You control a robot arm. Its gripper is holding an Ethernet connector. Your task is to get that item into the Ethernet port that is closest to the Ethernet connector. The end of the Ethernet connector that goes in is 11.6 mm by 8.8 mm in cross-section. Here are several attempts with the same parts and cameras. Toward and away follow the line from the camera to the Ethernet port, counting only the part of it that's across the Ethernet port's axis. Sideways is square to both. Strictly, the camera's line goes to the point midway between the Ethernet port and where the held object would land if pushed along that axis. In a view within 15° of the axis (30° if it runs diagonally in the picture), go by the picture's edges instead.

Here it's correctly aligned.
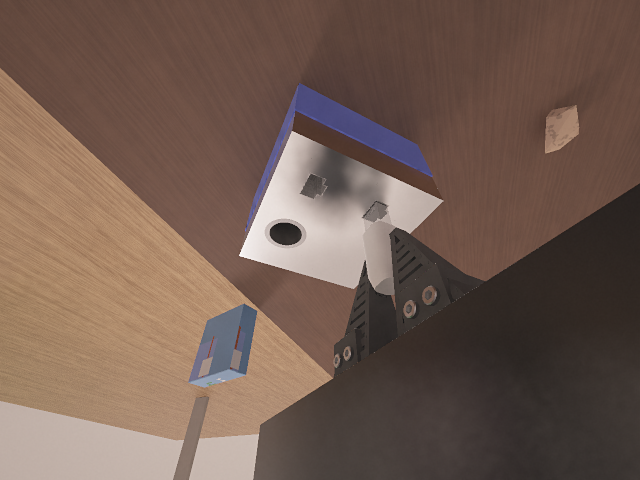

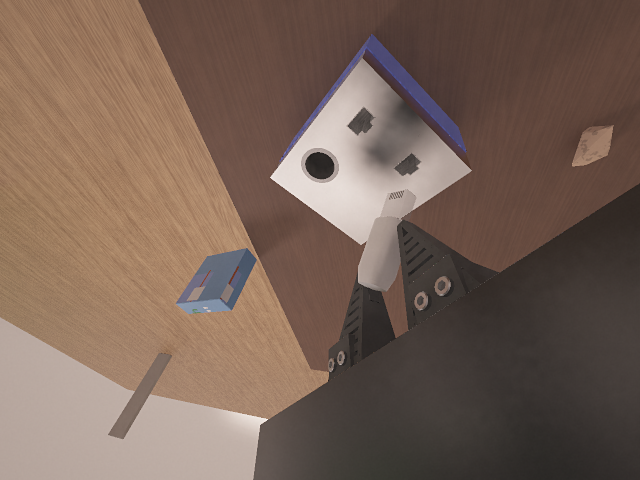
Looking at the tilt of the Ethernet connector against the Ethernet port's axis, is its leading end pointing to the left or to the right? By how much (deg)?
Right, 16 degrees
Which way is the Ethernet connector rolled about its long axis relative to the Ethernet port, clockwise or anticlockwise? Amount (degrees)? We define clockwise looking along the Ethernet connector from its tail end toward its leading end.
Clockwise, 7 degrees
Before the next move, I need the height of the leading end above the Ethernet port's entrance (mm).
32.7 mm

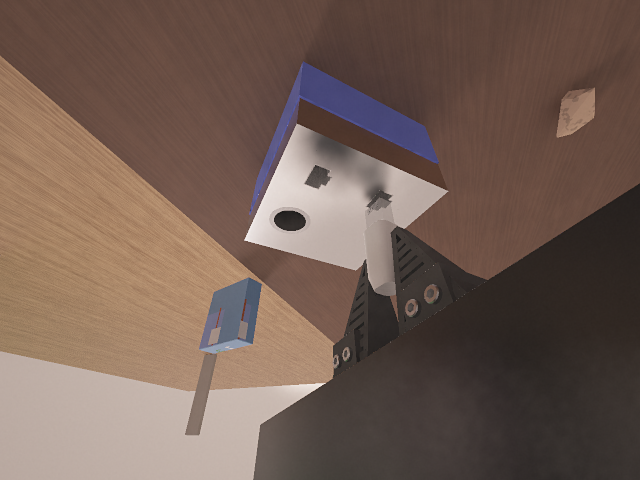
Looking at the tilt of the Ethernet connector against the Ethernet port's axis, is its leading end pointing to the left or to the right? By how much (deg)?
0 degrees
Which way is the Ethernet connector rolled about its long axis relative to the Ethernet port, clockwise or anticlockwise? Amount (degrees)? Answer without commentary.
Clockwise, 4 degrees
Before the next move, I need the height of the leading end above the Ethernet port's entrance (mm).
4.6 mm

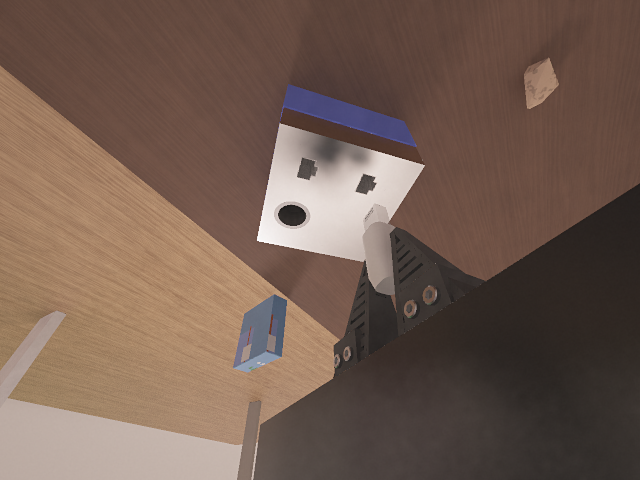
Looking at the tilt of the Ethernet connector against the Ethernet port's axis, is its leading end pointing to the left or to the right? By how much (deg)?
Left, 1 degree
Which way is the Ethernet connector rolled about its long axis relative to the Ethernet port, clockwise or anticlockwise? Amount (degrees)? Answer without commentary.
Clockwise, 7 degrees
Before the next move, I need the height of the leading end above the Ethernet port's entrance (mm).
25.3 mm

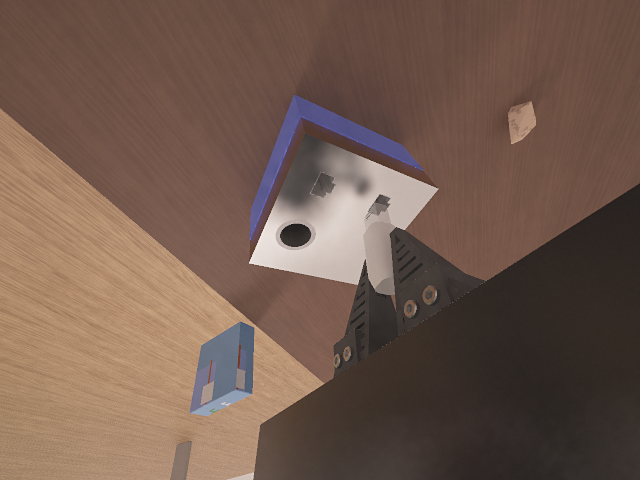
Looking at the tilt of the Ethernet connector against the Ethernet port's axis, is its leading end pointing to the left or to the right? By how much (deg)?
Right, 9 degrees
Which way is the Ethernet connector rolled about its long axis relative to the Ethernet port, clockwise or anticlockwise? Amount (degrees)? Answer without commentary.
Anticlockwise, 6 degrees
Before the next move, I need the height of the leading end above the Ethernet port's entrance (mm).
11.1 mm

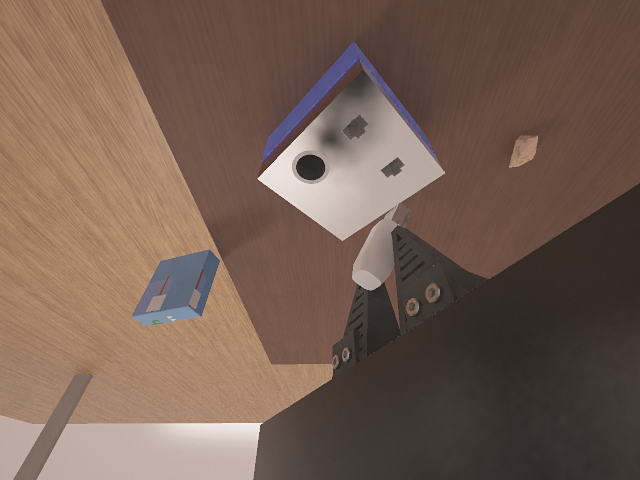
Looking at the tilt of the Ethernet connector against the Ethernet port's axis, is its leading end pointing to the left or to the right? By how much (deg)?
Right, 25 degrees
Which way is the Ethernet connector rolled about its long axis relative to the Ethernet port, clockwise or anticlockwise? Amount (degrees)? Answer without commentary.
Anticlockwise, 19 degrees
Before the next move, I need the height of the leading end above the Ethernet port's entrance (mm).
42.1 mm

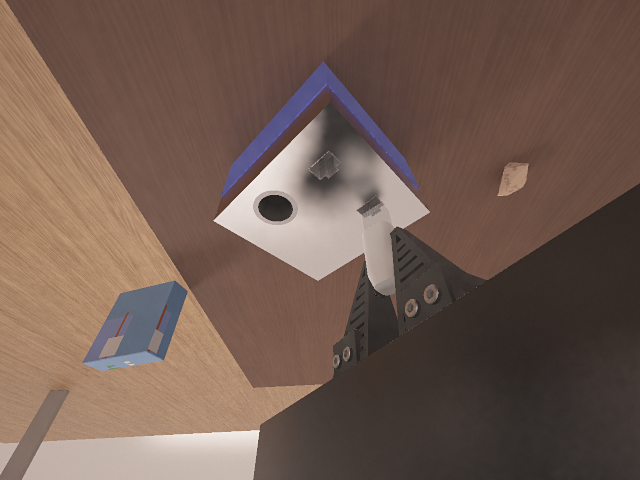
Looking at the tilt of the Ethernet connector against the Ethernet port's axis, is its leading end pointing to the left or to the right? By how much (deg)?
Right, 2 degrees
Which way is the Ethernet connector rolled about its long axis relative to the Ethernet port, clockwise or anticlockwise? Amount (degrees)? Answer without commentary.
Clockwise, 1 degree
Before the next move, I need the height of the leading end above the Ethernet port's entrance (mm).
5.7 mm

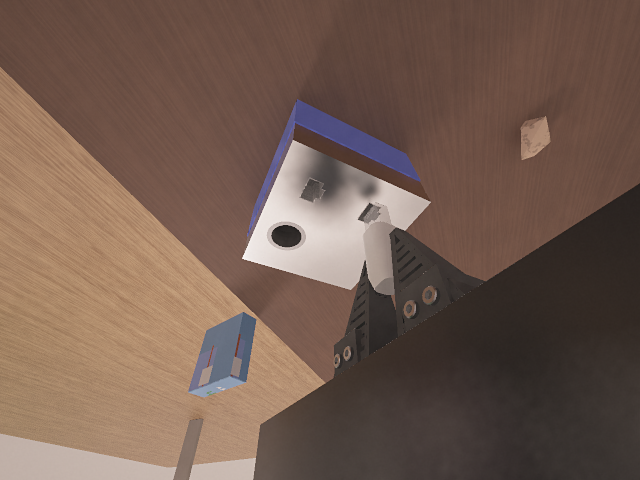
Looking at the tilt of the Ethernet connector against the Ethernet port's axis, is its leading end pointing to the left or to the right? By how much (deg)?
Right, 2 degrees
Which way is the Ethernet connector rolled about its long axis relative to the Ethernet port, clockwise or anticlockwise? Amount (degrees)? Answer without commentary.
Anticlockwise, 1 degree
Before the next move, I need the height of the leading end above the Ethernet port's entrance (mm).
9.3 mm
